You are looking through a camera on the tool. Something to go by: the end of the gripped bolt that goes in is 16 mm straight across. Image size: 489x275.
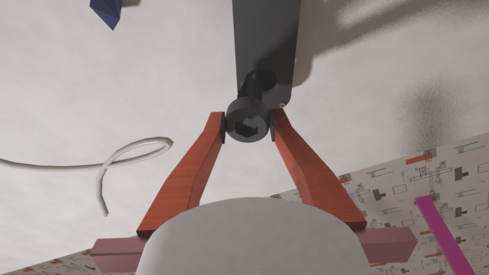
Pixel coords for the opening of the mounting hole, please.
(264, 81)

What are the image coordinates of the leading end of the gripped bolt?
(250, 87)

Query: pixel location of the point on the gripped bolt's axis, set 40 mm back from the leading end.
(246, 126)

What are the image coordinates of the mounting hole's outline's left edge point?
(251, 82)

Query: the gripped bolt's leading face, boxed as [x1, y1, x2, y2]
[239, 77, 261, 96]

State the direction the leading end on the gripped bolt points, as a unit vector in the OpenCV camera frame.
[0.07, -0.67, 0.74]

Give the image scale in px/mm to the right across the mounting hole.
1.5

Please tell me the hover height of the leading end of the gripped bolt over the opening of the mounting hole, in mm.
5.2 mm

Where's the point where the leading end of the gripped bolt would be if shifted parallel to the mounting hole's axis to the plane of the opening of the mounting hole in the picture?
(250, 83)

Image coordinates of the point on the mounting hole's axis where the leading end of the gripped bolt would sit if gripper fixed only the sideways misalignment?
(264, 85)

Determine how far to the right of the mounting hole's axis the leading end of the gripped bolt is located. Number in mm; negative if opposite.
-9.2

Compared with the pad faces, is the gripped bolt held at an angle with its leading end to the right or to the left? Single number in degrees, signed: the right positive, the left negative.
5
